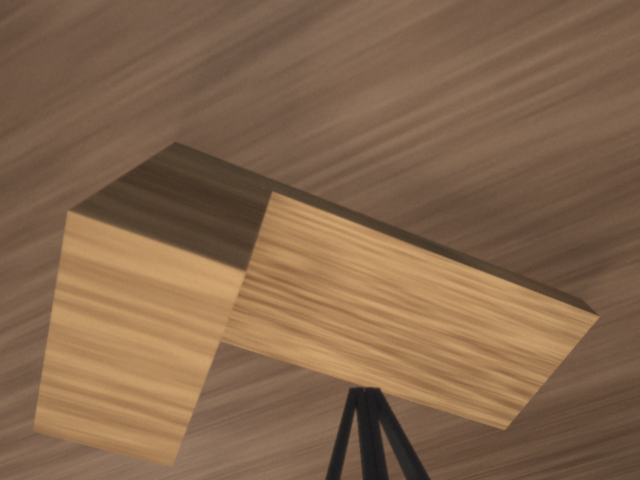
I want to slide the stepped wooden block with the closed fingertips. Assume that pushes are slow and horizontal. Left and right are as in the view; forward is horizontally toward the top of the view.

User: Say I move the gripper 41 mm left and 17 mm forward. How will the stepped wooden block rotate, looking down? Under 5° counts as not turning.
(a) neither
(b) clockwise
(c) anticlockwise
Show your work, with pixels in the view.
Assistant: The push goes from (364, 394) to (171, 332).
In the view, it goes mostly left.
The center of mass is at (281, 301). Projected to the push's height, it's at (271, 367).
The push's line passes through the center of mass.
Pushing left, through the center of mass, slides it with almost no turn.
Answer: a

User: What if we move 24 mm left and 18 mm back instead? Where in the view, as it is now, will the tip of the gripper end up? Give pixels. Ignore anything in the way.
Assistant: (265, 450)
